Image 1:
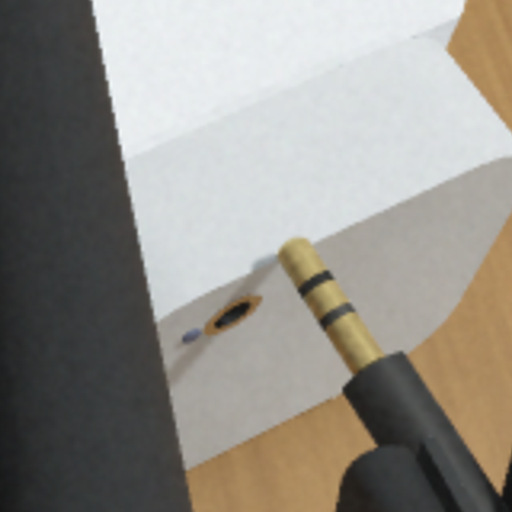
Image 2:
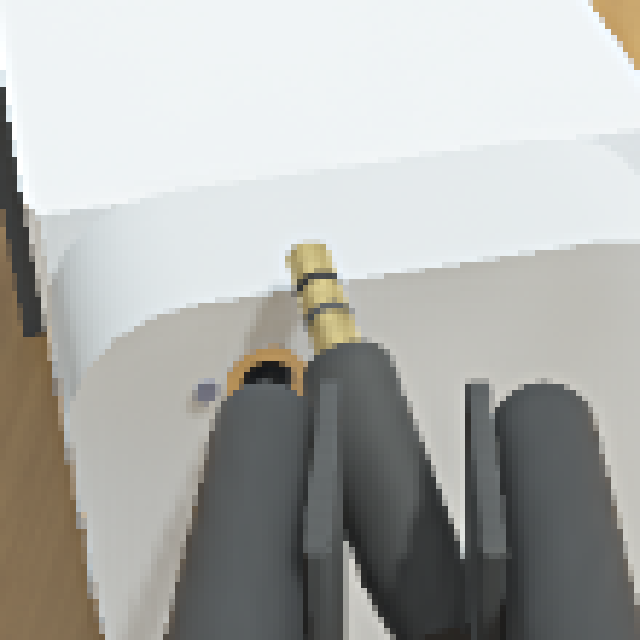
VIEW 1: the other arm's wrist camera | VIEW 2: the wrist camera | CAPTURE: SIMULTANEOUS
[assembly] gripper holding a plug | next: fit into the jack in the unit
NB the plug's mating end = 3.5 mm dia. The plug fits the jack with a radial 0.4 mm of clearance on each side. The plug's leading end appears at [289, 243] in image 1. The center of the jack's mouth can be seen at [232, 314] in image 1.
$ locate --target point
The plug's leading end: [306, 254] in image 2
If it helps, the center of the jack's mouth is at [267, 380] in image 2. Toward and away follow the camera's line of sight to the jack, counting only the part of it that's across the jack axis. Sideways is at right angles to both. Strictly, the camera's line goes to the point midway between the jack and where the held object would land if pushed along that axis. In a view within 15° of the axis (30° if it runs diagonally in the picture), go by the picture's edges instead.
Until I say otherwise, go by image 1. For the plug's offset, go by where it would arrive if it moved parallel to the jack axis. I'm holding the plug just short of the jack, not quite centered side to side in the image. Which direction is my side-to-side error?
Rightward.
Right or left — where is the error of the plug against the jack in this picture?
Right
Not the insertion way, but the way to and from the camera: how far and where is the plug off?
9 mm too close to the camera
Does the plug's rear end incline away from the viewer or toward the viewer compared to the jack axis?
away
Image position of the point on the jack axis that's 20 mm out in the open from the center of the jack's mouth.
[350, 492]
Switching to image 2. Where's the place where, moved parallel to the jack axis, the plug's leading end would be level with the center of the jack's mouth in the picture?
[306, 252]
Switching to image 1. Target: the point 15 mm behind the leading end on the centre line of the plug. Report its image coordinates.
[379, 381]
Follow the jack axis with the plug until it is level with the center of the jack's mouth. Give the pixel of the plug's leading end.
[287, 241]
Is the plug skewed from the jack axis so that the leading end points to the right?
yes
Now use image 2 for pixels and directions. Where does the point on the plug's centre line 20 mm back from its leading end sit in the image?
[367, 436]
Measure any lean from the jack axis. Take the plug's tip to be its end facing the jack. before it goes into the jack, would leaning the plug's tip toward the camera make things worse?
yes
